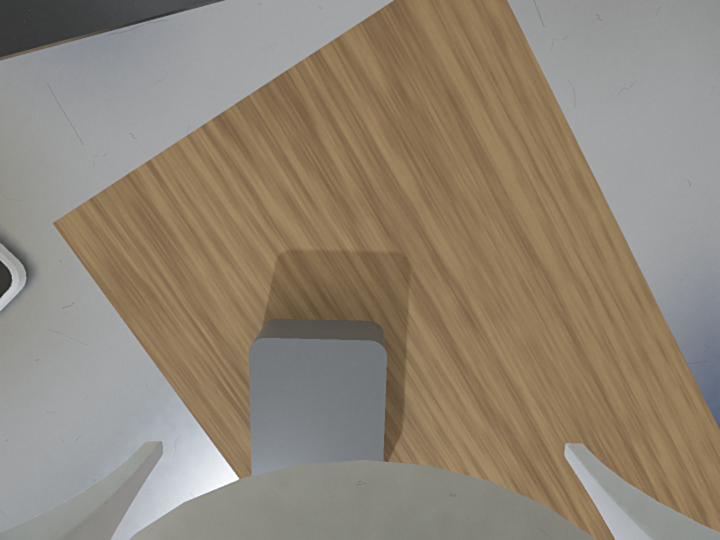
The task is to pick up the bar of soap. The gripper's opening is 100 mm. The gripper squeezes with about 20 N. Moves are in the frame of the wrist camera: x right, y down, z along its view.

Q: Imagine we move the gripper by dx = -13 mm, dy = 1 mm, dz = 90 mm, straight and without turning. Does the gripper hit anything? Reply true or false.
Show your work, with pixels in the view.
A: Path of the gripper's tip: (363, 448) to (331, 375)
Height above the table: 117 mm to 29 mm
Nothing is in the way.
Answer: false
